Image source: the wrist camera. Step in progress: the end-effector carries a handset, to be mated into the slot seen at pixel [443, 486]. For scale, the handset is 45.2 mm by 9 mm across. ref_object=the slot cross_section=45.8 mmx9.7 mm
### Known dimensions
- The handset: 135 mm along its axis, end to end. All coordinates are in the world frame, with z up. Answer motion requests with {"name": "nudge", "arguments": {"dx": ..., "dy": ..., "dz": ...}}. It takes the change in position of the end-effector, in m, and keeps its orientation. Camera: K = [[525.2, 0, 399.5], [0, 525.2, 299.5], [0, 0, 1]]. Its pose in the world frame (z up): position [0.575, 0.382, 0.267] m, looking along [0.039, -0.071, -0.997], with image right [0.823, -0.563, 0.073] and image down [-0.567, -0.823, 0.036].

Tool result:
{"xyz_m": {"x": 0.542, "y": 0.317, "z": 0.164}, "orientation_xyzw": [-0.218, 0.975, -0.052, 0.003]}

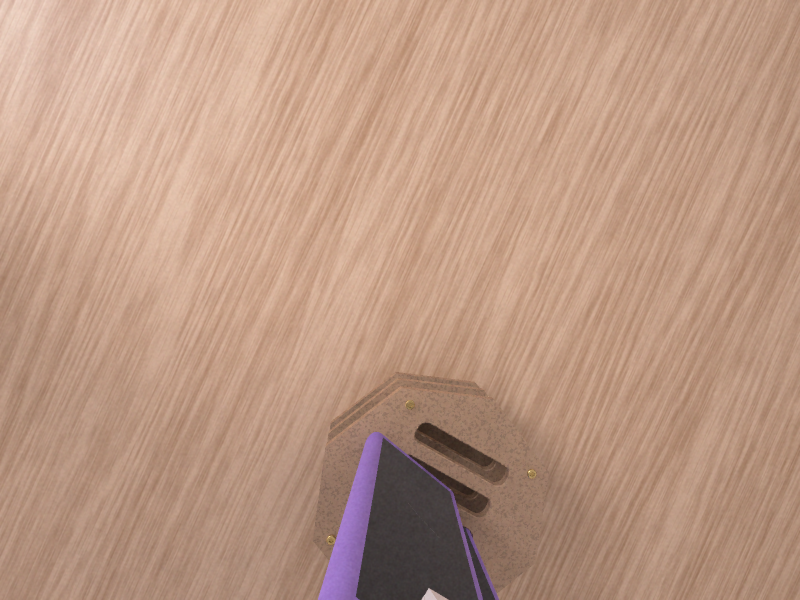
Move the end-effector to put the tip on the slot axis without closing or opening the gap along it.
{"name": "nudge", "arguments": {"dx": 0.008, "dy": -0.016, "dz": 0.000}}
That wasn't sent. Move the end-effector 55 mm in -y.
{"name": "nudge", "arguments": {"dx": 0.000, "dy": -0.055, "dz": 0.000}}
